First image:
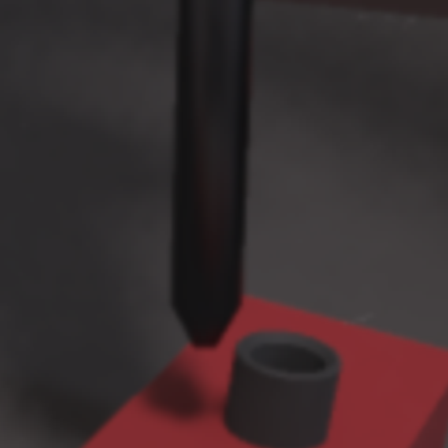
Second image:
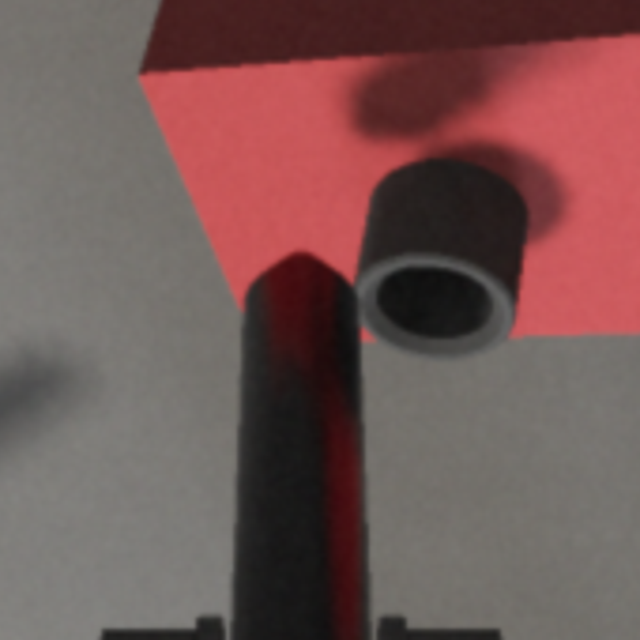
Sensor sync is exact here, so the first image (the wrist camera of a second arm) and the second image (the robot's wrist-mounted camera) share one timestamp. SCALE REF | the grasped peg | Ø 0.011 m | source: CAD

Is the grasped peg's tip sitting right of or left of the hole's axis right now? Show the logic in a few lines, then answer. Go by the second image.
Tip at [301, 265], hole at [432, 312]
Gap along the axis ≈ 2.1 mm
Pushed straight in, it lands at [304, 249]
Its miss has a component of 137.4 px left
Scale that way ≈ 10.19 px/mm
Offset = 137.4 / 10.19 = 13.5 mm
Answer: left

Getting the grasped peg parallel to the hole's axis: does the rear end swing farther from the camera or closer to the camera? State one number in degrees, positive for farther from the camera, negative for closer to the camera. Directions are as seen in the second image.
15

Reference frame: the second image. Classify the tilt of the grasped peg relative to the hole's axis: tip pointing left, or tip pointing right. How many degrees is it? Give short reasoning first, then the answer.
Tip at [301, 265]
30 mm back along its center line: [301, 477]
If it were straight, that would be at [244, 527]
The difference has a component of 47.9 px right
At about 11.64 px/mm, that's 47.9 / 11.64 = 4.1 mm
Its rear end leans asin(4.1 / 30) = 8° that way, so its tip points left
Answer: left, 8 degrees

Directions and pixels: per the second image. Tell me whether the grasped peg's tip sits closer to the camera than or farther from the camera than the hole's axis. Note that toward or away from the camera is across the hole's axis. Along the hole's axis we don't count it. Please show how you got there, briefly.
The second image: tip at [301, 265], hole at [432, 312]
The first image: tip at [204, 347], hole at [288, 352]
Let g be the gap along the axis, d the offset away from the second image's camera, and s the offset to the right in the second image
s ≈ -13.5 mm
In the second image it looks -2.4 mm out along the axis: 0.78 g + 0.62 d + 0.03 s = -2.4
In the first image it looks -1.4 mm out along the axis: 0.91 g - 0.23 d + 0.35 s = -1.4
Solving: g = 2.2 mm, d = -5.9 mm
Answer: closer
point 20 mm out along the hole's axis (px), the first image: [311, 230]
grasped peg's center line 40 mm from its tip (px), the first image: [213, 71]
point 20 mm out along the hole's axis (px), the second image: [406, 477]
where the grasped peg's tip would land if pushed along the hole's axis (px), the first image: [202, 360]

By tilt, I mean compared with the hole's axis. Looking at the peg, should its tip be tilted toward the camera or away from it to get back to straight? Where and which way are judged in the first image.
away

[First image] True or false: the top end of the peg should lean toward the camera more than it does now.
True
